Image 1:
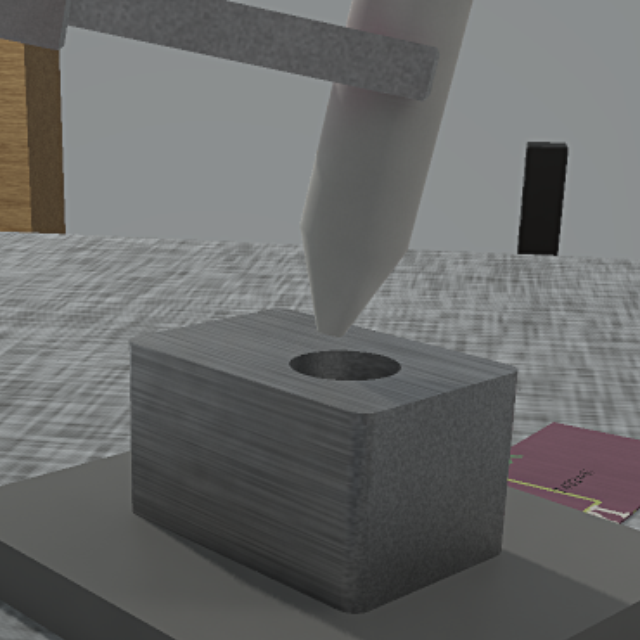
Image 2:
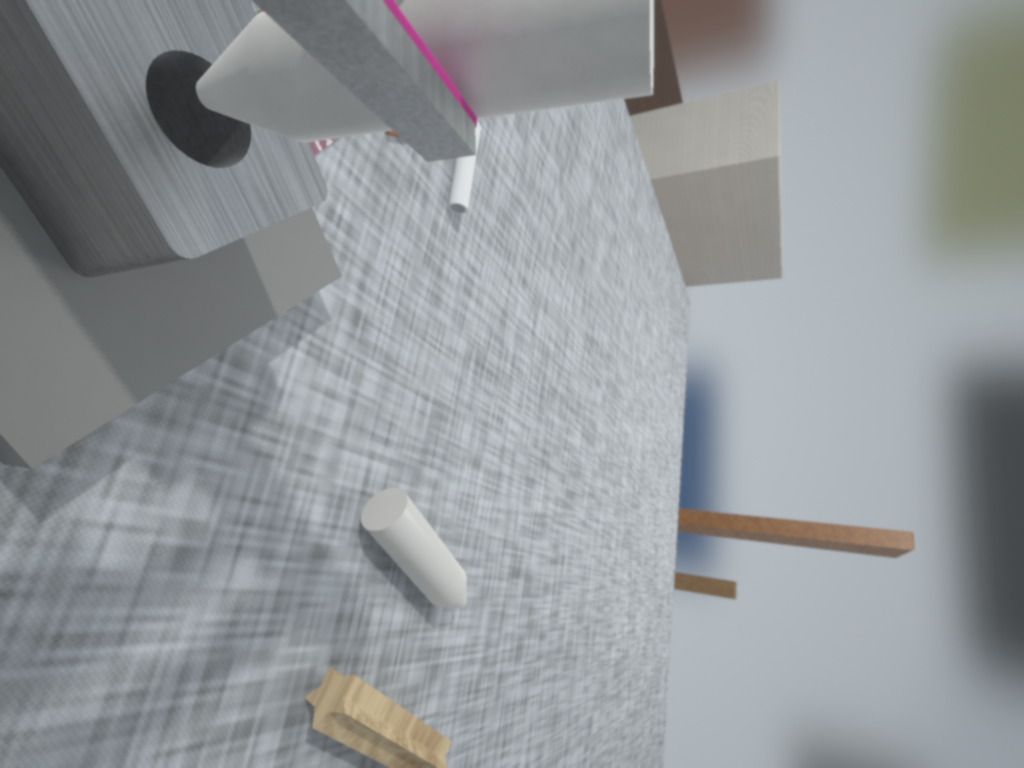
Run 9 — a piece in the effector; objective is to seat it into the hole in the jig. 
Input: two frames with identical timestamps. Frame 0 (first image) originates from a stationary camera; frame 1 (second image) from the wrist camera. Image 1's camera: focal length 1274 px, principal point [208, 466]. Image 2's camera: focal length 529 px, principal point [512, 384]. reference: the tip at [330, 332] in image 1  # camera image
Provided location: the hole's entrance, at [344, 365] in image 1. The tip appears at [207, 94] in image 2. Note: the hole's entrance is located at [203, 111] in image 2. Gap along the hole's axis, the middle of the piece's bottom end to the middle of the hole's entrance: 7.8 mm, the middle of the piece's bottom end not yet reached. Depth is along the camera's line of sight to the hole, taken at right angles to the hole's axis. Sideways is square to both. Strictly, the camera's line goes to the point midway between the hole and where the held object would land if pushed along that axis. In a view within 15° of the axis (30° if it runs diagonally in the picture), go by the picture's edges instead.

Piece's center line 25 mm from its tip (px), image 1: [356, 226]
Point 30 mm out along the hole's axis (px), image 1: [350, 236]
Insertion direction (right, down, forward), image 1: [-0.01, 0.94, 0.35]
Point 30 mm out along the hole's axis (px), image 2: [287, 77]
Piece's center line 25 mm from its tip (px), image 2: [299, 78]
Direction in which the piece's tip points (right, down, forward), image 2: [-0.96, -0.01, 0.28]
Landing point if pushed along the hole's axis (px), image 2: [187, 103]
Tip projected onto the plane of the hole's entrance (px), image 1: [328, 365]
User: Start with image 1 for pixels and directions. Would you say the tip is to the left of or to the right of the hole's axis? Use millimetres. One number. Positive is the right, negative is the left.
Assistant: -4
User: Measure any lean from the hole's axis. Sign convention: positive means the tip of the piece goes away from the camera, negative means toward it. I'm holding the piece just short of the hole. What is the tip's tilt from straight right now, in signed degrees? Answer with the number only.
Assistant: -2.0
